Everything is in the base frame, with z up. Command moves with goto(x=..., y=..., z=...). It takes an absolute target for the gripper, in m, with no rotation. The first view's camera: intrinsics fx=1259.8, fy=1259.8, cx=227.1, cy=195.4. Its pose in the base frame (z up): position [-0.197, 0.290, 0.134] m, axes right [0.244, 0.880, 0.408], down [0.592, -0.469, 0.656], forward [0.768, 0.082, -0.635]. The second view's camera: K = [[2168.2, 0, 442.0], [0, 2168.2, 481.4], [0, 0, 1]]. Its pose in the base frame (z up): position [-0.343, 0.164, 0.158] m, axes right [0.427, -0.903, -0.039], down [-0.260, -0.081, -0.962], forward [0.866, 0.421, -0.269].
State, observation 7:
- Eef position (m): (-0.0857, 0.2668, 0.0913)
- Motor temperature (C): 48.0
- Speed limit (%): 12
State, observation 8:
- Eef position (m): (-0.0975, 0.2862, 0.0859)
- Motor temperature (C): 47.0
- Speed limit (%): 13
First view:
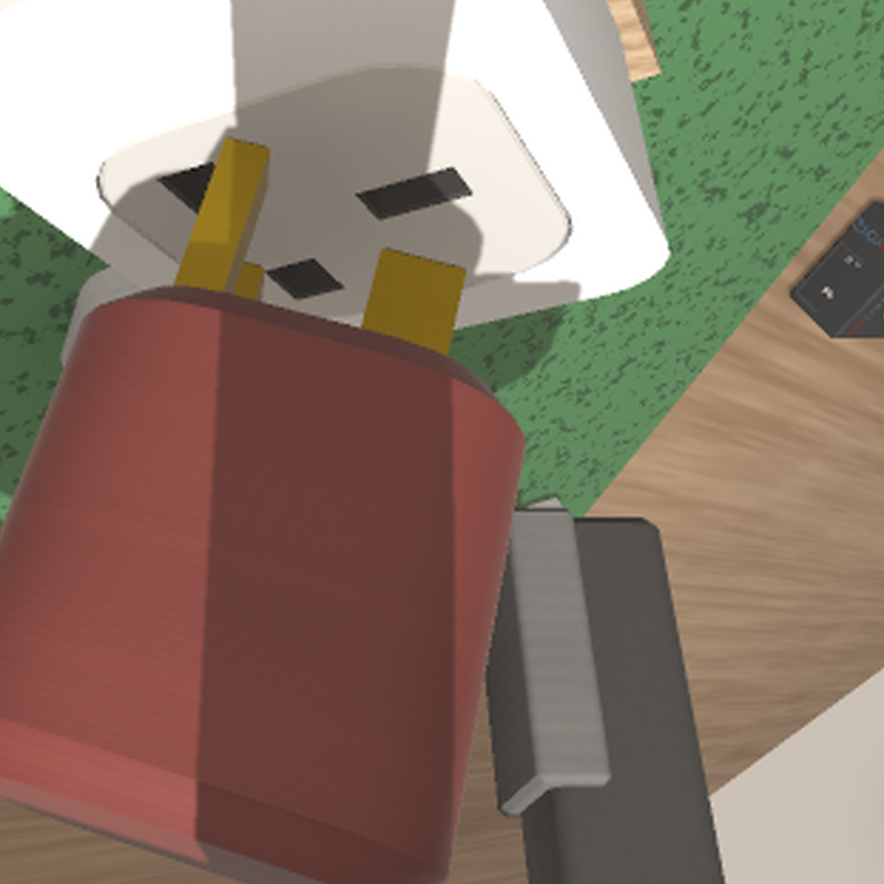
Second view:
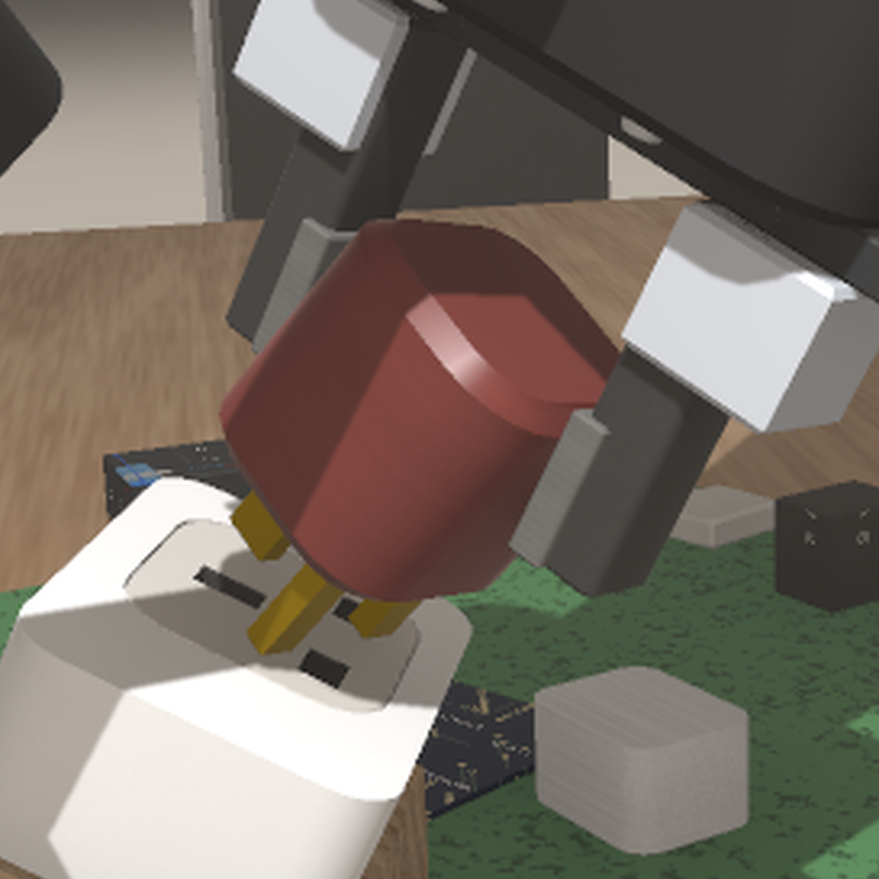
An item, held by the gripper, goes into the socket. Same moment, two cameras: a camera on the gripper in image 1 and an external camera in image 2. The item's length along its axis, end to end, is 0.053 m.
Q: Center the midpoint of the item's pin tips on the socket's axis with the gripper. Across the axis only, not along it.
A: goto(x=-0.0942, y=0.2862, z=0.0854)

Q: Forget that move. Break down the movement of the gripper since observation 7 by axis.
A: (-0.0118, 0.0194, -0.0054)

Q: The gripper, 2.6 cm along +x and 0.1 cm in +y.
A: goto(x=-0.0715, y=0.2872, z=0.0859)
